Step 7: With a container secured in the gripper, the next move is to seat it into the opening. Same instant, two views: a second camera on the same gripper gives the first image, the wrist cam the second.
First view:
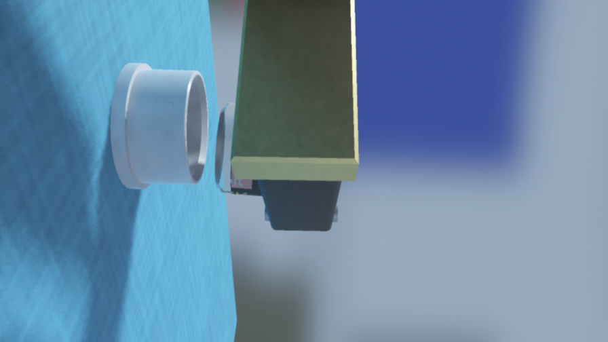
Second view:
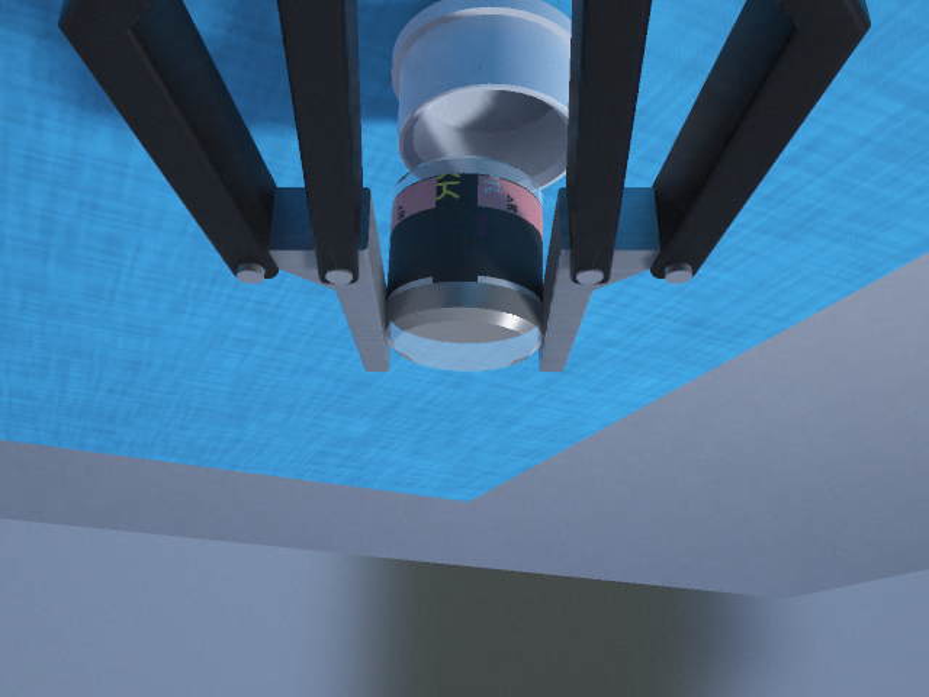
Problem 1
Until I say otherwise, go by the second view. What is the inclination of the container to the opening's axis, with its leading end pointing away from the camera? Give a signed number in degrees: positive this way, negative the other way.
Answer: -4

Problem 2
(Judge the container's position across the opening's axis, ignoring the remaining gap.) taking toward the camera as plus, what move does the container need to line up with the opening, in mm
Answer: +5.1 mm

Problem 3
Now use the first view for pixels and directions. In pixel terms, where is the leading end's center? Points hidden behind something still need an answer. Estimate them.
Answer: x=220, y=147

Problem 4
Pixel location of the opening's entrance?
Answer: x=198, y=128

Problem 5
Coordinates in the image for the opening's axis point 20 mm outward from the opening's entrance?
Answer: x=254, y=130

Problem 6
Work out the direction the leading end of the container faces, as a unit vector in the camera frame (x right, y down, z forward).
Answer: [-1.00, -0.08, -0.06]

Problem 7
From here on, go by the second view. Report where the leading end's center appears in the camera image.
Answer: x=467, y=191

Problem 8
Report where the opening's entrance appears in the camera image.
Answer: x=490, y=148

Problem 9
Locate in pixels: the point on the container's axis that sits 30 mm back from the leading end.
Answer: x=464, y=317

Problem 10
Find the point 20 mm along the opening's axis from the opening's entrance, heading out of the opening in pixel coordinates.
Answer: x=490, y=226

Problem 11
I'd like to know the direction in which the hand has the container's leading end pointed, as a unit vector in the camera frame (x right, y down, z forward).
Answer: [0.03, -0.93, 0.36]

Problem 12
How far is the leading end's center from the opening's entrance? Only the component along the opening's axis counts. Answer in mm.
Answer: 7.7 mm

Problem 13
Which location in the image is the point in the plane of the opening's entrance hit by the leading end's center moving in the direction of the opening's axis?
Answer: x=467, y=162

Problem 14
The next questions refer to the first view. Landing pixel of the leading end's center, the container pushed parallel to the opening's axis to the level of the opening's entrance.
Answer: x=198, y=147
